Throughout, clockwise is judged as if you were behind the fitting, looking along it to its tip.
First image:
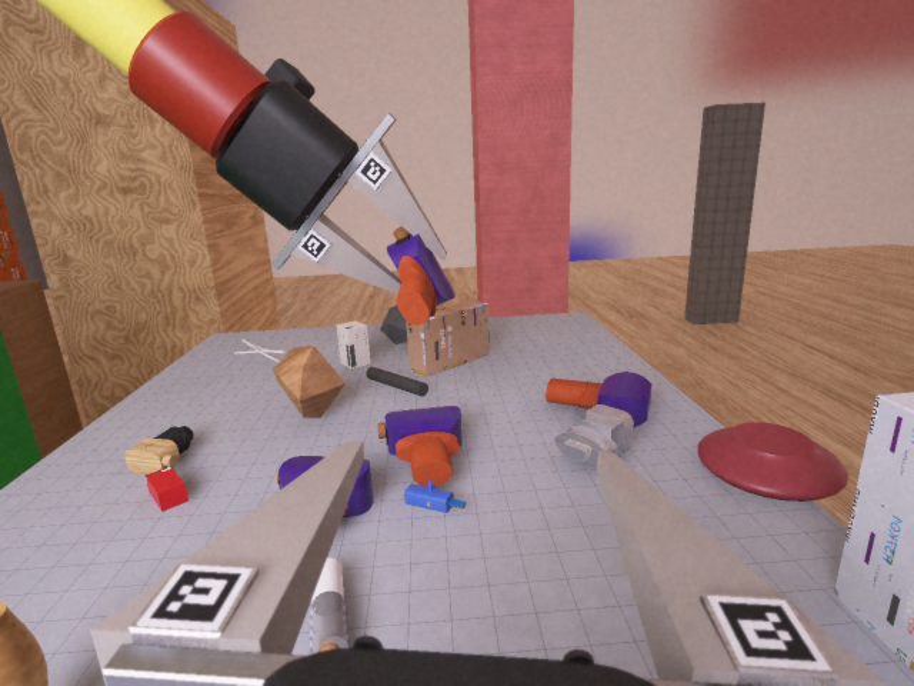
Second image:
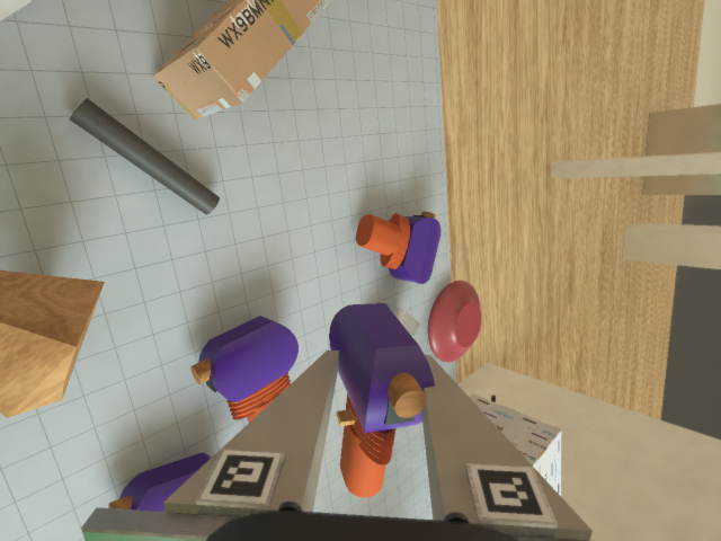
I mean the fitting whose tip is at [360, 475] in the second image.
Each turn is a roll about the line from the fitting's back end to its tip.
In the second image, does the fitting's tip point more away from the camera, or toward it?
away
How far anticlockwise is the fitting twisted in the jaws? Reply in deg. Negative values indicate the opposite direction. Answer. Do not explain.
+21
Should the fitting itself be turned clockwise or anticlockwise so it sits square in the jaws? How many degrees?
21° clockwise
